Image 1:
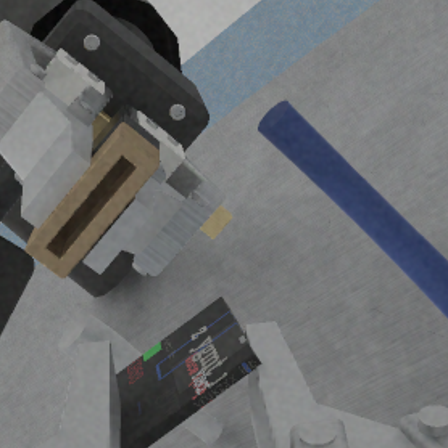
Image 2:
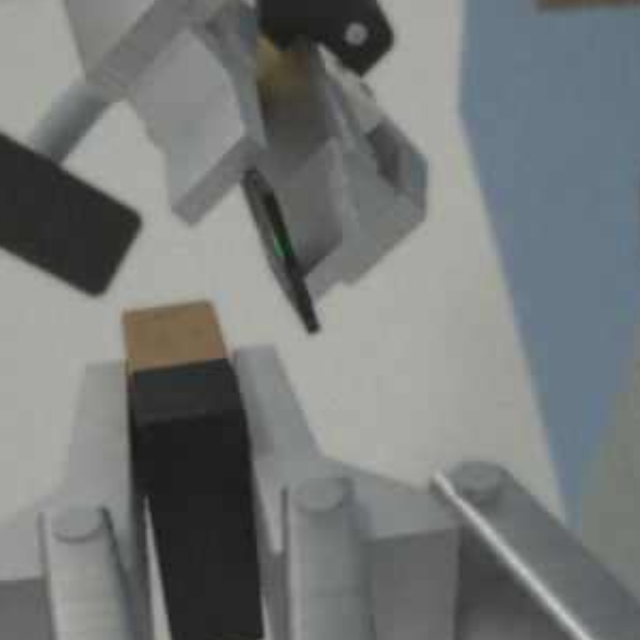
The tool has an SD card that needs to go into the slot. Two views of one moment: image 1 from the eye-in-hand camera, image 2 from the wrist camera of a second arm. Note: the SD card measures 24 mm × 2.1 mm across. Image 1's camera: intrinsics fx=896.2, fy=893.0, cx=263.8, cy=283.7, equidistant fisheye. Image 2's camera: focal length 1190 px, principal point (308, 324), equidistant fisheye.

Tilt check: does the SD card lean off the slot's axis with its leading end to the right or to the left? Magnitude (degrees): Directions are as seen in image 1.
left, 4 deg
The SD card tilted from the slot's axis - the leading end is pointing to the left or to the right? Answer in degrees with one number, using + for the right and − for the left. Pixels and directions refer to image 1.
-4
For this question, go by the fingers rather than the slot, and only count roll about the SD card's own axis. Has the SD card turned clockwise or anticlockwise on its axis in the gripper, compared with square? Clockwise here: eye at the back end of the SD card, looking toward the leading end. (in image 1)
anticlockwise
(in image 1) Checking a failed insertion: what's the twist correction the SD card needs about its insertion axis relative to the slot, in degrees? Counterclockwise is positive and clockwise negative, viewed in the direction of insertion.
14°
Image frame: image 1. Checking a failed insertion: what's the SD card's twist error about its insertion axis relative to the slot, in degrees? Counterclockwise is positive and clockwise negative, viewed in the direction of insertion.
-14°
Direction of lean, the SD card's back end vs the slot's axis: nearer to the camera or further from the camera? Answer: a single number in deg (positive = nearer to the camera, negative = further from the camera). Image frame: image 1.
+7
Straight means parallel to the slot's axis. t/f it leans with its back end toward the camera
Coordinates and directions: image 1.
true
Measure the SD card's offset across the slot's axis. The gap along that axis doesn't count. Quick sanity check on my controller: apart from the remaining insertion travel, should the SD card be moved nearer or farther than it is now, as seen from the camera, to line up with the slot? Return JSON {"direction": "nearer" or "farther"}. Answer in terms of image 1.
{"direction": "nearer"}
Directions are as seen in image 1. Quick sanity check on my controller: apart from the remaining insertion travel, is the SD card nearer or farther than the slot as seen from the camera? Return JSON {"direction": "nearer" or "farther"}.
{"direction": "farther"}
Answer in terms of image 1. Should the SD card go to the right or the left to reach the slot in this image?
The left
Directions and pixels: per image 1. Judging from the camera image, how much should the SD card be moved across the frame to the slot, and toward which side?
17.8 mm toward the left
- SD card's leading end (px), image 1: (170, 340)
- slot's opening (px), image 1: (90, 208)
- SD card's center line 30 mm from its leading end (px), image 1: (188, 403)
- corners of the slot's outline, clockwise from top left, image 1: (122, 155), (137, 167), (60, 259), (45, 248)
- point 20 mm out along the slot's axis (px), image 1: (82, 237)
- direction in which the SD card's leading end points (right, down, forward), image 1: [-0.19, -0.24, 0.95]
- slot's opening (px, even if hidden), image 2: (179, 419)
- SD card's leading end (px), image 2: (292, 265)
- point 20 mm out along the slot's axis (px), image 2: (161, 339)
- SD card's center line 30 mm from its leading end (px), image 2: (257, 211)
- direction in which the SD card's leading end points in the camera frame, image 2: [0.22, 0.36, -0.91]
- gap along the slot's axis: 0.0358 m
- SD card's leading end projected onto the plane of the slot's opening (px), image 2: (349, 390)
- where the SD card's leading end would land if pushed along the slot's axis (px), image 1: (168, 272)
